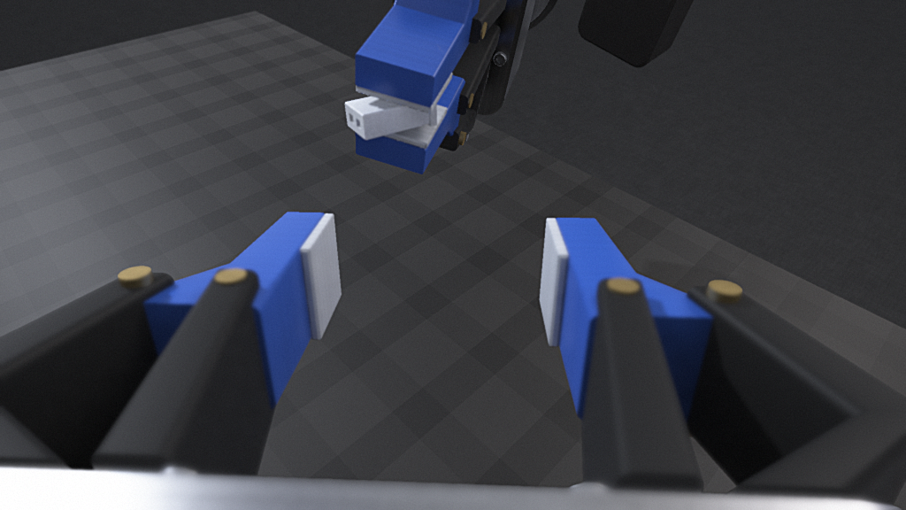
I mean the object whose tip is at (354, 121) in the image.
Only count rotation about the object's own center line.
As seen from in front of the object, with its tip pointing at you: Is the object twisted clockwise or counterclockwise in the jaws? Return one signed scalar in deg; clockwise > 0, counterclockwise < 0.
-15.5

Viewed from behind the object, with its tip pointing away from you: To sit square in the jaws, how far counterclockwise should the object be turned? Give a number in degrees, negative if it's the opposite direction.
15.5
